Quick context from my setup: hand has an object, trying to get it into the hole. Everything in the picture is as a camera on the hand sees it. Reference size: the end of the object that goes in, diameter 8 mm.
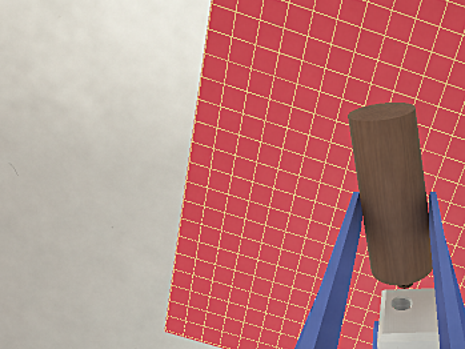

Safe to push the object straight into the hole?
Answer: No. Swing the object's rear end 4° to the right and 2° further from the camera, pivoting on its tip. Shift the object 2 mm to the left. Then slide it straight in.
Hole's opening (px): (401,302)
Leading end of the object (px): (405,283)
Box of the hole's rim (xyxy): [392, 296, 410, 309]
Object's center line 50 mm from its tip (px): (392,190)
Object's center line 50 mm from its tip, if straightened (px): (401,188)
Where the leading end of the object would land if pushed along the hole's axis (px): (406,302)
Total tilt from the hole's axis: 5°
